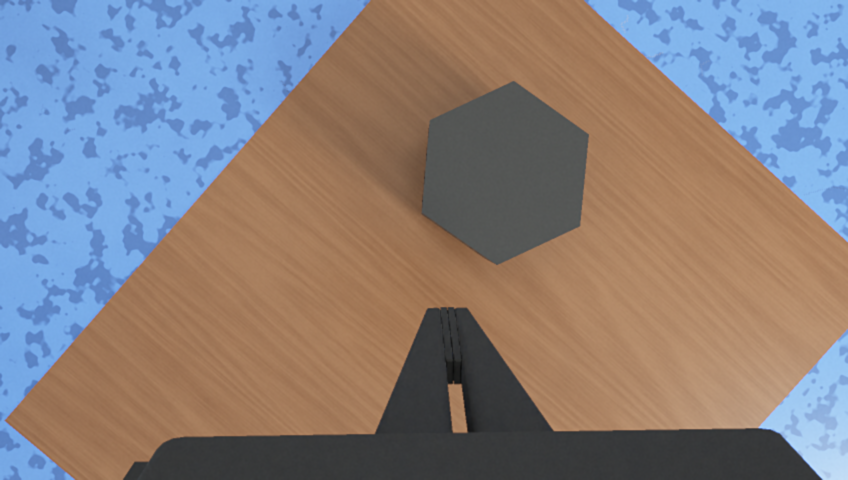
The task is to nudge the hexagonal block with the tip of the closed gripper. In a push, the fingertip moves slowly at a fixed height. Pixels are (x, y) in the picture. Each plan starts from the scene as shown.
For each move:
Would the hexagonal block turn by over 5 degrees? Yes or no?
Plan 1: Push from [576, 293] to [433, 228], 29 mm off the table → Yes
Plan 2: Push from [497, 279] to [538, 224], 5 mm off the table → Yes
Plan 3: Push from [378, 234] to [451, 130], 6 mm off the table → Yes
